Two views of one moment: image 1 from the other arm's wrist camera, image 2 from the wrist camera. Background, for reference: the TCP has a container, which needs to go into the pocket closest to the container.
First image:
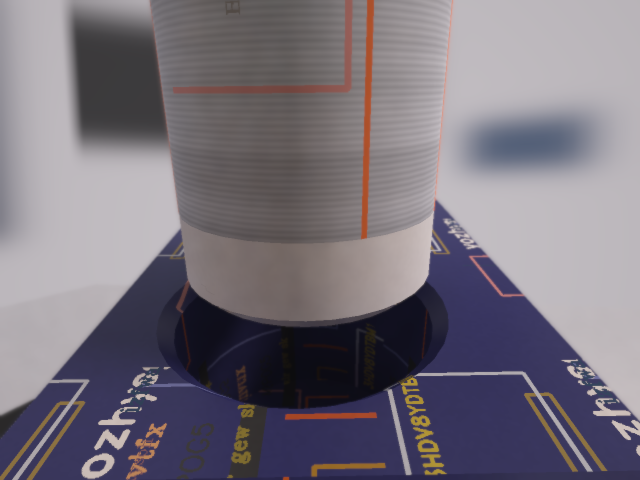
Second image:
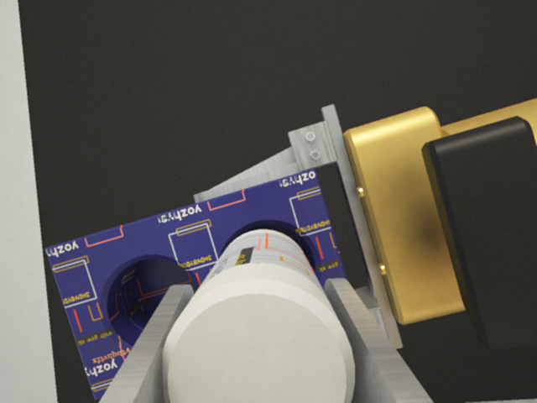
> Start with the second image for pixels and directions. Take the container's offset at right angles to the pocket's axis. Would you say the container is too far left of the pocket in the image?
Yes
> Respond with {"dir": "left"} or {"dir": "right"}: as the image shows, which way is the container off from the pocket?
{"dir": "left"}
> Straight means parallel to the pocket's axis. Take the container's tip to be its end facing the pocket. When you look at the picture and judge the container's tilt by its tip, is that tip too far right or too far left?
The tip is too far right.
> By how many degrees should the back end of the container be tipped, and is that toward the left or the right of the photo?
2°, toward the right.
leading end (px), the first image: (309, 271)
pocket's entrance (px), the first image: (303, 303)
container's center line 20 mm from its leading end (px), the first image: (306, 137)
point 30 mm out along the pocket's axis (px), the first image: (296, 93)
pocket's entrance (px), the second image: (269, 271)
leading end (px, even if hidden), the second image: (263, 273)
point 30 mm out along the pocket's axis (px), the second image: (273, 294)
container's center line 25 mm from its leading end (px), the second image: (262, 293)
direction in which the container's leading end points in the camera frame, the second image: [0.00, -0.04, 1.00]
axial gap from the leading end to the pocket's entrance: 4 mm
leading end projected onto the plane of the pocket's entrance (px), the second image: (263, 271)
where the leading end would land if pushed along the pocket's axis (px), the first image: (309, 295)
